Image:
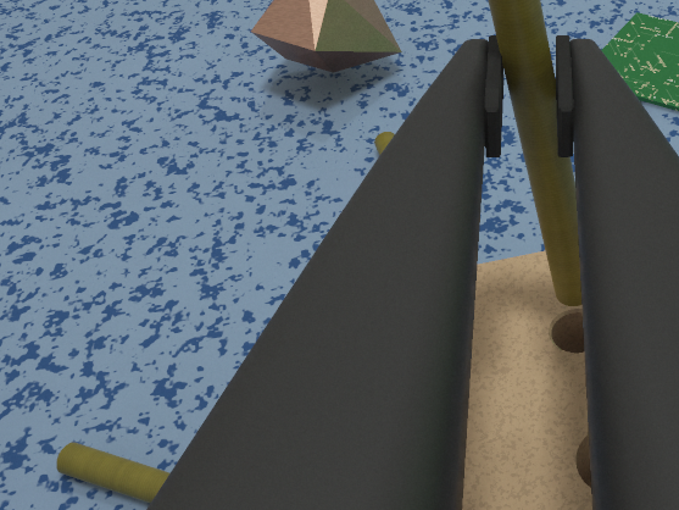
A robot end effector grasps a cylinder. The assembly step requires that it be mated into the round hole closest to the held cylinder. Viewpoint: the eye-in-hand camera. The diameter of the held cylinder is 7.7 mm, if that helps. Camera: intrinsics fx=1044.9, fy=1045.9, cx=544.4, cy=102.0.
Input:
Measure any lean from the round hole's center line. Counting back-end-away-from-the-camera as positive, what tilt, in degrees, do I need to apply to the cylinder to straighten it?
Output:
3 degrees
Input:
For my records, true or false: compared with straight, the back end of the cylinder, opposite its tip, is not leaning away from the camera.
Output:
True
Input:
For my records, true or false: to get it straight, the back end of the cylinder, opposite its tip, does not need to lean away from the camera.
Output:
False
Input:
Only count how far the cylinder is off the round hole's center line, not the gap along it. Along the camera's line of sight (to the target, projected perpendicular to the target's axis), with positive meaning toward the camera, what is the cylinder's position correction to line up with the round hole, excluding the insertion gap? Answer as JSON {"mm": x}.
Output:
{"mm": 5}
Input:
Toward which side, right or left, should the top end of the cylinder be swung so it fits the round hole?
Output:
right
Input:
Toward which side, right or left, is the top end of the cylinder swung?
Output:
left
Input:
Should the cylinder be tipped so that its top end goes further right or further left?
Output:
right
